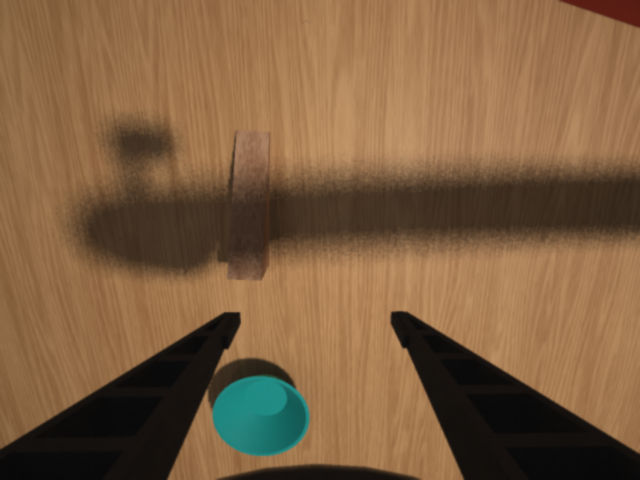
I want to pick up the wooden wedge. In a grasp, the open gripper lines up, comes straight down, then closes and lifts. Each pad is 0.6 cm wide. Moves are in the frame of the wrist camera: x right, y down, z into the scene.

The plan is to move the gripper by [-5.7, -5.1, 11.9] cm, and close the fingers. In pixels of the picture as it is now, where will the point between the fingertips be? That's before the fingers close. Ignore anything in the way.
[252, 222]

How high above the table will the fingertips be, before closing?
1.6 cm

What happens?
It's held firmly, and lifts cleanly.
